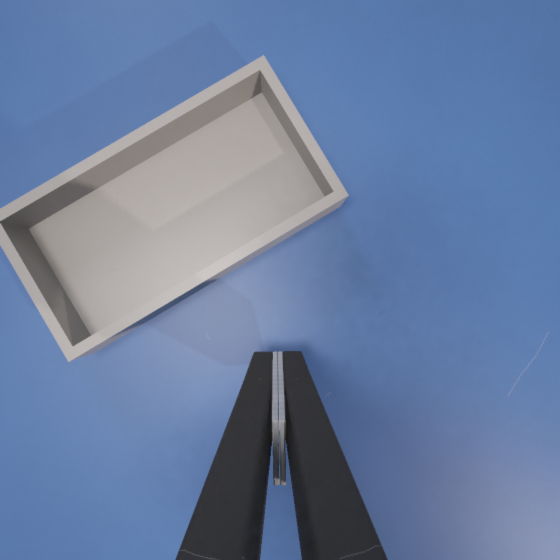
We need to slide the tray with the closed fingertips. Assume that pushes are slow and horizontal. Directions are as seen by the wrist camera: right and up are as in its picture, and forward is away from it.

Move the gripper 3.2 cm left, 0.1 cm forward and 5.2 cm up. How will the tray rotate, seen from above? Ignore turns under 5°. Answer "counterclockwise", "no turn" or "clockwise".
no turn

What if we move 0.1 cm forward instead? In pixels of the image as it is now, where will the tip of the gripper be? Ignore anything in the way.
[278, 375]

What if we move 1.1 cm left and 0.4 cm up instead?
[247, 365]

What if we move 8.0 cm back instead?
[275, 502]

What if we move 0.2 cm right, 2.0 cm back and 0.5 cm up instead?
[282, 376]
